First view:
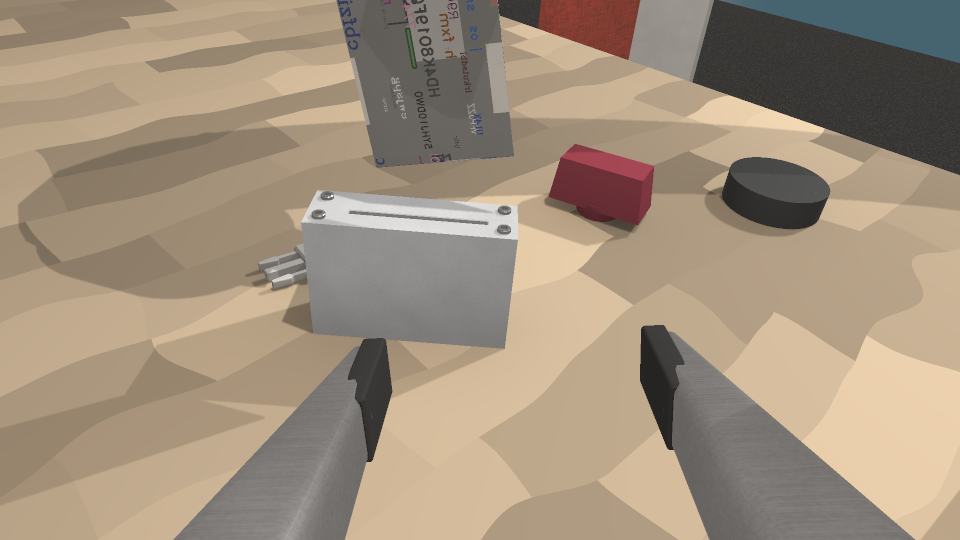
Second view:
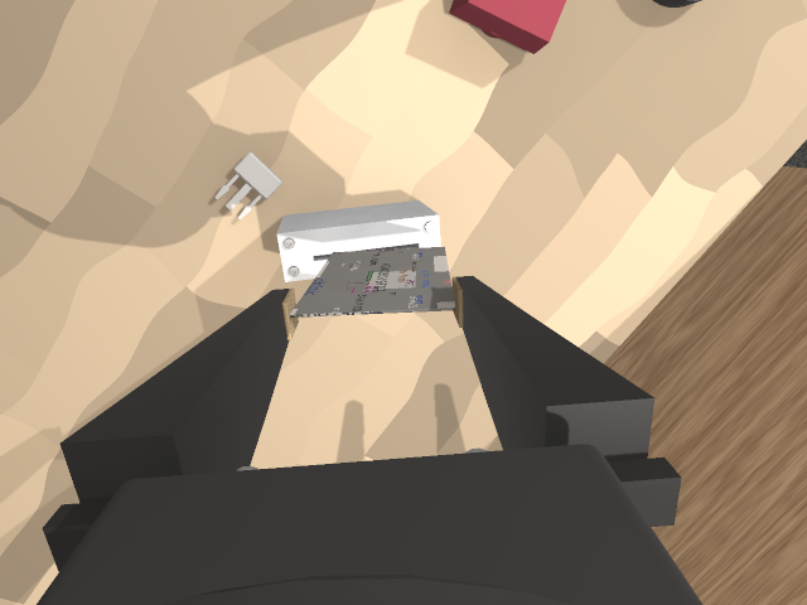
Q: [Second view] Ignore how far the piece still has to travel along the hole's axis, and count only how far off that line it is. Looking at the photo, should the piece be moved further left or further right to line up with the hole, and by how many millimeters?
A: Further left, 8.7 mm
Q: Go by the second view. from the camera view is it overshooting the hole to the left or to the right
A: to the right
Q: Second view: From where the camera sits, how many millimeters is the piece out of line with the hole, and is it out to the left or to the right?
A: 8.7 mm, to the right
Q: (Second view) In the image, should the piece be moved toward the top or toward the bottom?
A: Bottom
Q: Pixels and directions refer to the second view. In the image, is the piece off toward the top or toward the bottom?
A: Top
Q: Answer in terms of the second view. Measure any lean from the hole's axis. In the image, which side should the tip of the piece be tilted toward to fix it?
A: Left
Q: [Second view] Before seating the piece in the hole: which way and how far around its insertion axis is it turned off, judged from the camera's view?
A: clockwise 1.6°
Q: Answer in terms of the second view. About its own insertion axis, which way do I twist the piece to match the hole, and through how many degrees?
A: Counterclockwise, through 1.6 degrees.
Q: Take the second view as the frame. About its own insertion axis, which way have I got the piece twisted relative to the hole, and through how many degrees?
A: Clockwise, through 1.6 degrees.
